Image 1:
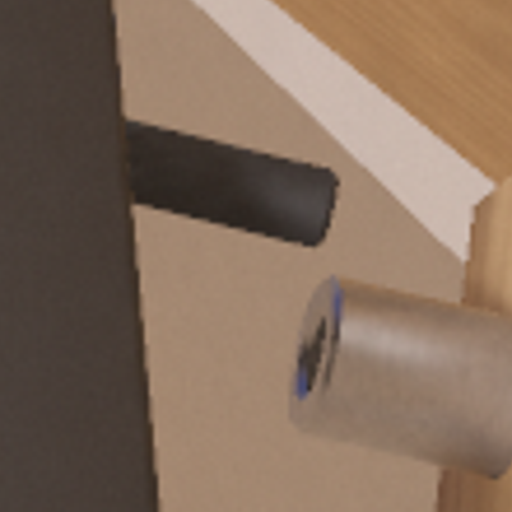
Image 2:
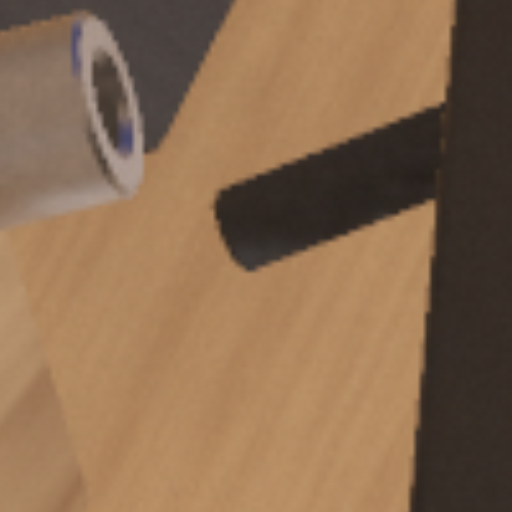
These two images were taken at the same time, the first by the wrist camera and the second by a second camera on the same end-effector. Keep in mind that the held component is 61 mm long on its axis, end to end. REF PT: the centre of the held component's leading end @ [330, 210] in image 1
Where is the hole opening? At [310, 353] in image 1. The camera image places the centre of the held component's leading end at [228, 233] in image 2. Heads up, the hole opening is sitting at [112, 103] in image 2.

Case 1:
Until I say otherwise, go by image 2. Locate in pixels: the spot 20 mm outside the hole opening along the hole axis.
[459, 15]
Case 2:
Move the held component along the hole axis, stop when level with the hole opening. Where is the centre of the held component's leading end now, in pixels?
[187, 243]
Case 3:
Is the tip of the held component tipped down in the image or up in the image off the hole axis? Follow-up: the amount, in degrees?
down, 7°
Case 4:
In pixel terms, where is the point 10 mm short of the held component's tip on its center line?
[387, 171]
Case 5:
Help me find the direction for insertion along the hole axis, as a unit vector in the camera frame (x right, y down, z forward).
[-0.97, 0.24, 0.07]
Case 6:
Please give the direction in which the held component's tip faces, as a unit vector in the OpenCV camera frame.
[-0.93, 0.36, 0.03]
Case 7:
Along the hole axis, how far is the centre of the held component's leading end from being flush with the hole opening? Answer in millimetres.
3 mm
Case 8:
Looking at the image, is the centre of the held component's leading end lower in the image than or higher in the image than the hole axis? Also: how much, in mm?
lower, 9 mm
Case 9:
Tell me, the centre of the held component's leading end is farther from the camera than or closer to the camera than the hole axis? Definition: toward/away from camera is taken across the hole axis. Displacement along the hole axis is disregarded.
farther
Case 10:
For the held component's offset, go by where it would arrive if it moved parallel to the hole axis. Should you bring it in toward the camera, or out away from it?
In toward the camera
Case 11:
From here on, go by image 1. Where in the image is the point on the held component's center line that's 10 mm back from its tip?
[175, 172]
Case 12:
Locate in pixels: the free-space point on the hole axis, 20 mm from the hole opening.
[16, 286]
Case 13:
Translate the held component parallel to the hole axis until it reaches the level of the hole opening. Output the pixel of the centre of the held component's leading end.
[368, 219]
